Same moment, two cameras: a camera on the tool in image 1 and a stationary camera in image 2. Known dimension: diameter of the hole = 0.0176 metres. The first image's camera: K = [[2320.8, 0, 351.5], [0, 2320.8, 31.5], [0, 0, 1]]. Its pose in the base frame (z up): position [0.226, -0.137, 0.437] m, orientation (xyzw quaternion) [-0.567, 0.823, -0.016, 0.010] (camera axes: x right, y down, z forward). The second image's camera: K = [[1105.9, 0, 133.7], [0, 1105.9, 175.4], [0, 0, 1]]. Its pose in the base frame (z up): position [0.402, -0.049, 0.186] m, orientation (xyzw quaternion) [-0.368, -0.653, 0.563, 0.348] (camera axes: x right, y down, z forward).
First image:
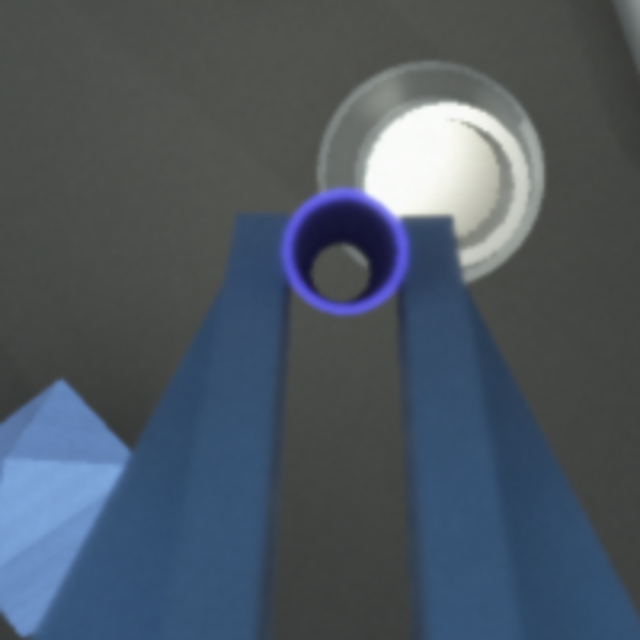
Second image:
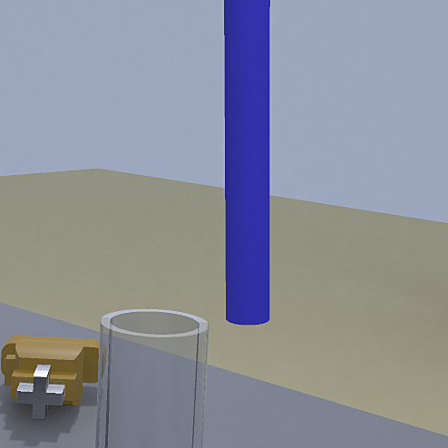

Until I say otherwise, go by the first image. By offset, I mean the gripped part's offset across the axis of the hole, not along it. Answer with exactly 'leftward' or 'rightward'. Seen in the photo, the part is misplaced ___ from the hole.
leftward
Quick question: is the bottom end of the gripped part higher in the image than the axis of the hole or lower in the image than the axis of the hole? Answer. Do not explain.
lower
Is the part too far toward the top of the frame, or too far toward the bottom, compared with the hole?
Too far toward the bottom
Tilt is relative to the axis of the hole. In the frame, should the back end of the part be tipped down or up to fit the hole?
down
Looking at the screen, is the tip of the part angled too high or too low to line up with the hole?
Too low
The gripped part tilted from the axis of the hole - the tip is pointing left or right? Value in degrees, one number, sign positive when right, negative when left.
-0.2
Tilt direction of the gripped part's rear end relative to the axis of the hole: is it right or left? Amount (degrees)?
right, 0.2 degrees
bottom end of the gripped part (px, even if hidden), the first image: (340, 273)
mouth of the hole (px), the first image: (447, 185)
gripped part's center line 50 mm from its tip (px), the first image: (341, 268)
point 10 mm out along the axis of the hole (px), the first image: (451, 187)
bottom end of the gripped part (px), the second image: (247, 318)
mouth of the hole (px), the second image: (154, 322)
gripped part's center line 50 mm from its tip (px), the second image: (247, 59)
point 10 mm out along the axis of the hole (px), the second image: (156, 272)
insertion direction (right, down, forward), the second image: [-0.04, 0.99, 0.12]
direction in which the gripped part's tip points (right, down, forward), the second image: [0.02, 0.99, 0.17]
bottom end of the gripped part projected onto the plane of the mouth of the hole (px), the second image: (246, 330)
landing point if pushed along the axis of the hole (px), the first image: (340, 272)
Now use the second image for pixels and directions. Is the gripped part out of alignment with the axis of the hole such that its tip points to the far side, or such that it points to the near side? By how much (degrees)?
far side, 2.9 degrees
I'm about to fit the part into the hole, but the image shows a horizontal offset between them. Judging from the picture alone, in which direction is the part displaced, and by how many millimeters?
Right, 18.0 mm.
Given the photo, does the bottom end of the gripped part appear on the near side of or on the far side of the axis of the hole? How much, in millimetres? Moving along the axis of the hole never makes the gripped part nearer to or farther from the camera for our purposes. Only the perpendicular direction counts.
near side, 2.2 mm
